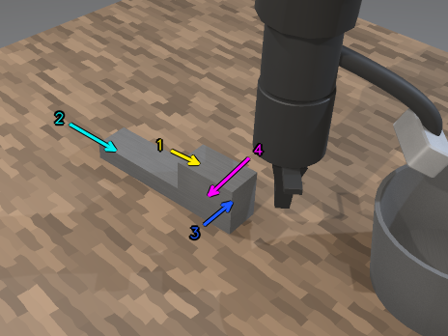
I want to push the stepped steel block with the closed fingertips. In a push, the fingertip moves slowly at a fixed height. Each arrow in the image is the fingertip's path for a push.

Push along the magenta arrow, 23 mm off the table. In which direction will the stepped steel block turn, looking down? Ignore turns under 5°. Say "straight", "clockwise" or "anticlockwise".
clockwise
